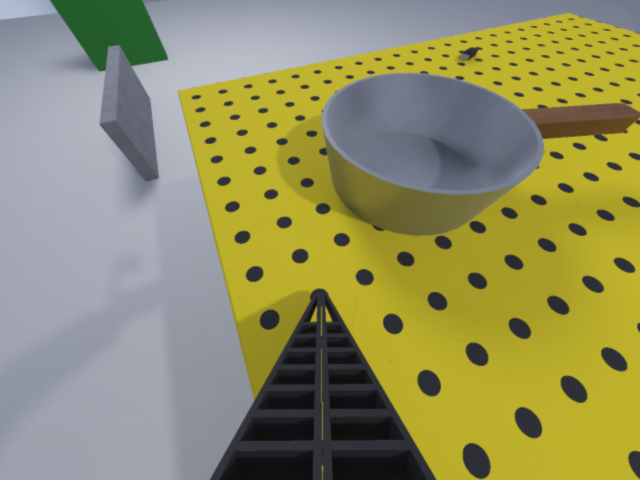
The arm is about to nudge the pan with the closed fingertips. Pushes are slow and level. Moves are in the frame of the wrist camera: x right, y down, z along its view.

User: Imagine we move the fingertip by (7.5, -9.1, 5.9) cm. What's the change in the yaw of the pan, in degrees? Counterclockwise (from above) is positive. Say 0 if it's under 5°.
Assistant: 0

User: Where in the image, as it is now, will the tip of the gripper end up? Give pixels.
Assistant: (406, 178)
